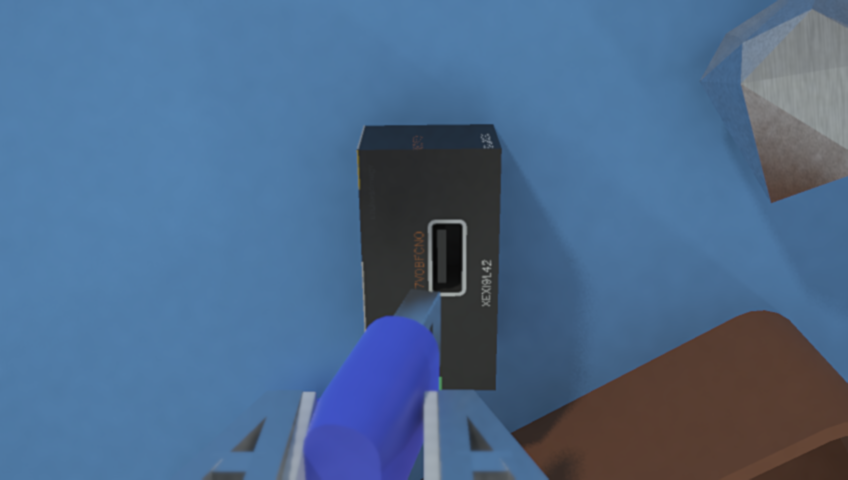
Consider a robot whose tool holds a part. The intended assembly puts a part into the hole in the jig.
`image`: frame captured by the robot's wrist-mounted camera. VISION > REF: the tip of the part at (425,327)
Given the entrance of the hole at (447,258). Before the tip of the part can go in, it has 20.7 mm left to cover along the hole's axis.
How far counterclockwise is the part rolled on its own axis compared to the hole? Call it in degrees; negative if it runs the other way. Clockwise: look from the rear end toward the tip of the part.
-1

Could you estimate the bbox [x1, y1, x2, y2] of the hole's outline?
[431, 222, 463, 293]

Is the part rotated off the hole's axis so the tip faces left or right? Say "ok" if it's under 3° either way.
Right

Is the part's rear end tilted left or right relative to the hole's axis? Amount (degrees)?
Left, 15°

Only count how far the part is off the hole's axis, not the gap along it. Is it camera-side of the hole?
No.

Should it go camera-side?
Yes.

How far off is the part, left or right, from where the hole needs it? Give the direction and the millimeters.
3.7 mm left

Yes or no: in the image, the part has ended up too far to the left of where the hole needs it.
Yes

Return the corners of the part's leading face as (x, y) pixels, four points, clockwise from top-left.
(410,288), (441,291), (440,365), (411,361)

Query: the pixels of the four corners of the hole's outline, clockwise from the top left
(431,223), (463,222), (462,292), (432,293)

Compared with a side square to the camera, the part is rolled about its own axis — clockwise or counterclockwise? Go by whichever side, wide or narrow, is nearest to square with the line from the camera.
Counterclockwise

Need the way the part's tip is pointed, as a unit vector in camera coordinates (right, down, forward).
[0.26, -0.37, 0.89]

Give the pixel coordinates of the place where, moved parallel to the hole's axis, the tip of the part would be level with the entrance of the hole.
(425,269)

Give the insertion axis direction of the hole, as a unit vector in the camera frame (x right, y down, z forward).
[0.00, -0.37, 0.93]

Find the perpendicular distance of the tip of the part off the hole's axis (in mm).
4.2 mm

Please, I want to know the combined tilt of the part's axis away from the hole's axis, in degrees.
15°
